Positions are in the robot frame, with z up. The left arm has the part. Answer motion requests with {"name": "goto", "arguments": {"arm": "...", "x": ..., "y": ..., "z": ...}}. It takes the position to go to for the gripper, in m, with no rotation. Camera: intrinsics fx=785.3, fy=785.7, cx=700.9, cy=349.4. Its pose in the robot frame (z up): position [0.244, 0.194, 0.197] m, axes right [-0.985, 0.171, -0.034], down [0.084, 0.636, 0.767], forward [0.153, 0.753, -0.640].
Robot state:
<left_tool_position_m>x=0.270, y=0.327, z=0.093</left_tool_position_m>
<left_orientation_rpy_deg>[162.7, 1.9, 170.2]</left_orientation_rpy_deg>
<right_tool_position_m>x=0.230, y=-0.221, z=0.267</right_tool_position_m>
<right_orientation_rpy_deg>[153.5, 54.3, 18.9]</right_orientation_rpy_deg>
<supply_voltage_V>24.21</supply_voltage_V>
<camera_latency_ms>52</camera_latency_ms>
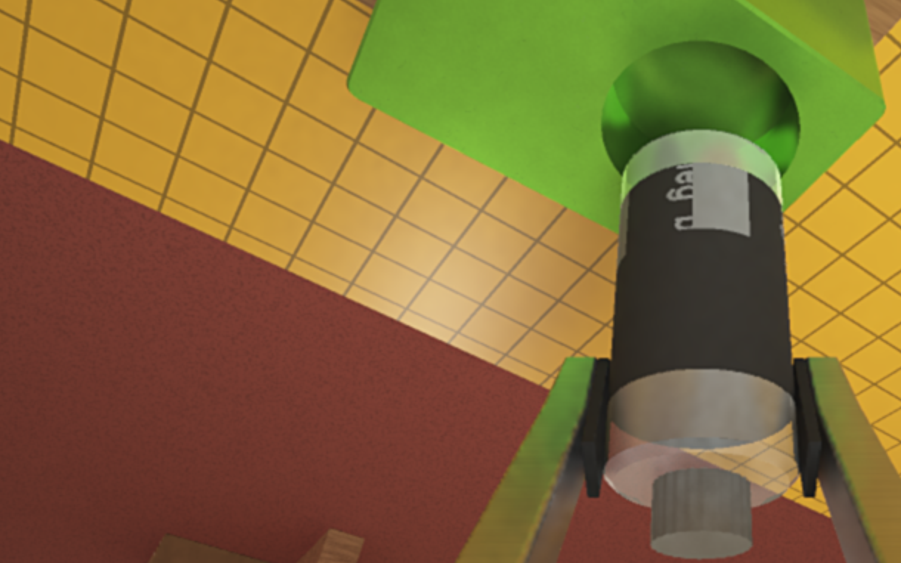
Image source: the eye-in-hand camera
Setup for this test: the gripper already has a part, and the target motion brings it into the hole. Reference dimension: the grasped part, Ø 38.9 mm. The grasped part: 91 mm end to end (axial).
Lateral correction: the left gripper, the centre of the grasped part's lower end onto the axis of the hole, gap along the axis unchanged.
{"name": "goto", "arguments": {"arm": "left", "x": 0.269, "y": 0.318, "z": 0.093}}
